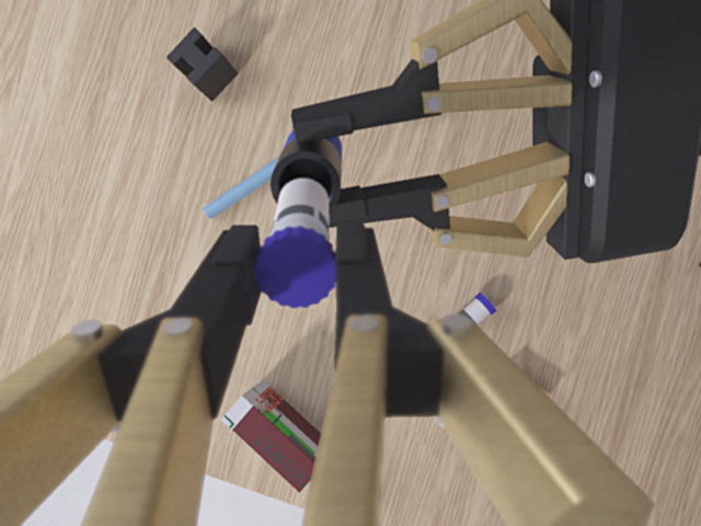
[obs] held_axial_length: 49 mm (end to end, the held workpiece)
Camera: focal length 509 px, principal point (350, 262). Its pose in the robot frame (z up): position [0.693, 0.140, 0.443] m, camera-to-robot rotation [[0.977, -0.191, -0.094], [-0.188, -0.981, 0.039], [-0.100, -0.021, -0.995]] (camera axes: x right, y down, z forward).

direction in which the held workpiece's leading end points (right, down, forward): [-0.04, -0.45, 0.89]
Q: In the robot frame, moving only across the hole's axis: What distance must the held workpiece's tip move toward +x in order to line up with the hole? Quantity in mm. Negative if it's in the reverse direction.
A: 0.8
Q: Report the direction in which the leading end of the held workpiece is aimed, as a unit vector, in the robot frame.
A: [-0.04, 0.49, -0.87]
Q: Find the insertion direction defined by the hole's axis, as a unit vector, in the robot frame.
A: [0.00, 0.48, -0.87]
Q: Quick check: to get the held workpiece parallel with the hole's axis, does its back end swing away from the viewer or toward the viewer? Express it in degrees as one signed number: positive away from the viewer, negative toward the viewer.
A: 1
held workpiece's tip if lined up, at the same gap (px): (304, 192)
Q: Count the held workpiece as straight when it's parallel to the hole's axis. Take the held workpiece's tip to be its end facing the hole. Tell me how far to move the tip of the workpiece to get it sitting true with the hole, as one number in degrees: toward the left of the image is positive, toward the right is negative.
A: -2°
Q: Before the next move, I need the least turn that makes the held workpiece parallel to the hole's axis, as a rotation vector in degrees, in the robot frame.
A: [0, -2, -1]
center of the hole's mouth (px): (305, 186)
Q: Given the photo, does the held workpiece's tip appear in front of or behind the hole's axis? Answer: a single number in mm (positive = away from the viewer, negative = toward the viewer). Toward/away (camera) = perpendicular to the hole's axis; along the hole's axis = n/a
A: 2.9
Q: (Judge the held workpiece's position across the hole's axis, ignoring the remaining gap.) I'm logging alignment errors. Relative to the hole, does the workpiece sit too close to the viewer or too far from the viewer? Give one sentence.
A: It sits too far from the viewer.
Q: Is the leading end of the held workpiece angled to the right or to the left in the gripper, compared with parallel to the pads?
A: left
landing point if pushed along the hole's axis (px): (305, 194)
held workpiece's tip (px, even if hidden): (304, 201)
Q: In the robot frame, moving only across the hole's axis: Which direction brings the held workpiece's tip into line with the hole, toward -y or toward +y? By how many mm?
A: 2.5 mm +y
